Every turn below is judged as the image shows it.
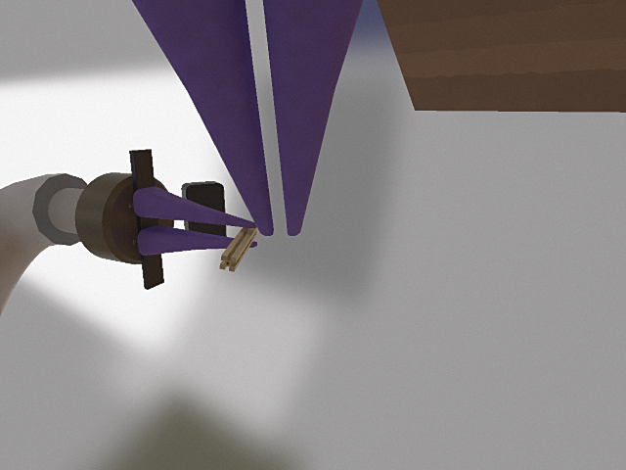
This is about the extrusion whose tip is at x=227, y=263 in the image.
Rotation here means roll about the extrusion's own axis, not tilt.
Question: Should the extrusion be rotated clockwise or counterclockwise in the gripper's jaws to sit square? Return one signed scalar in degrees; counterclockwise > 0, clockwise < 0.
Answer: 12
